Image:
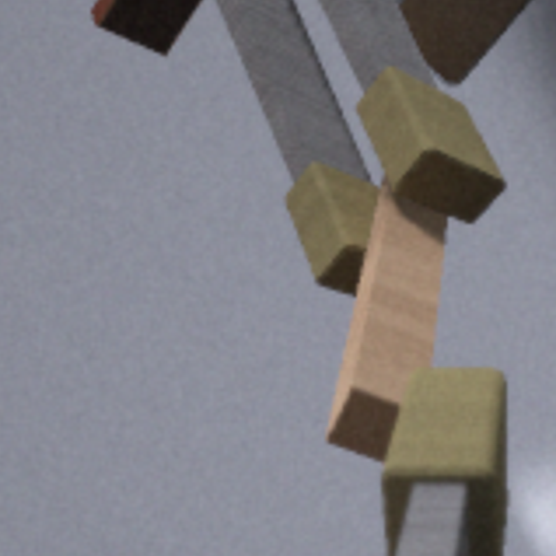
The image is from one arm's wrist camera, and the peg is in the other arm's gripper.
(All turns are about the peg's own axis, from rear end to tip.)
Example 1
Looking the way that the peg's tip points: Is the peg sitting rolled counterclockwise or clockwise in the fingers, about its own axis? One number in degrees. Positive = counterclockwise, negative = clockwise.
-13.6

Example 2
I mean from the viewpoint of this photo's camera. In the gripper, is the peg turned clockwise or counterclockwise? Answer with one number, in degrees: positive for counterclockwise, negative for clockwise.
13.6

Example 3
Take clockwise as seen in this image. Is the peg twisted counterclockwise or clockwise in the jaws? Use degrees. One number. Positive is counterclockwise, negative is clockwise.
13.6
